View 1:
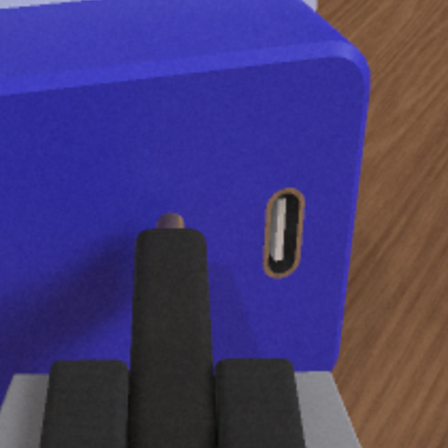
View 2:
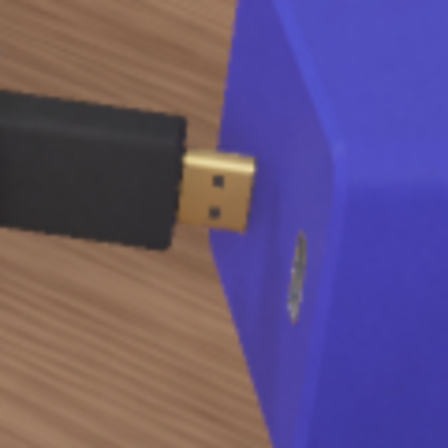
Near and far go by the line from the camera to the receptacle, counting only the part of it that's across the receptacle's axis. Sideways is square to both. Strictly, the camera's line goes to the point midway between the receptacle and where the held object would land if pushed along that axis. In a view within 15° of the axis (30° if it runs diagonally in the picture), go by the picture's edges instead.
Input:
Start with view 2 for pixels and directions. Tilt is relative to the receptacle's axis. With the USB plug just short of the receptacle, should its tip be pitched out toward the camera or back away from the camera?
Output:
Back away from the camera
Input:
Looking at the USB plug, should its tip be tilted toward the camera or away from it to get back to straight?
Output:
away
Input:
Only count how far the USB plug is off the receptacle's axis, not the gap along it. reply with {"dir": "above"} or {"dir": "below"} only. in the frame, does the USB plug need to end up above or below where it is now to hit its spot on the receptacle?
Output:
{"dir": "below"}
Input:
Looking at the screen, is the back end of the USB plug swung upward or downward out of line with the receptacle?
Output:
upward
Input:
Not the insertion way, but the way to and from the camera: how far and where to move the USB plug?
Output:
9.1 mm closer to the camera
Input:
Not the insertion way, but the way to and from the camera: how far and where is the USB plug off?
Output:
9.1 mm too far from the camera
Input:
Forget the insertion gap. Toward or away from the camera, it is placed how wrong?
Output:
Too far away from the camera
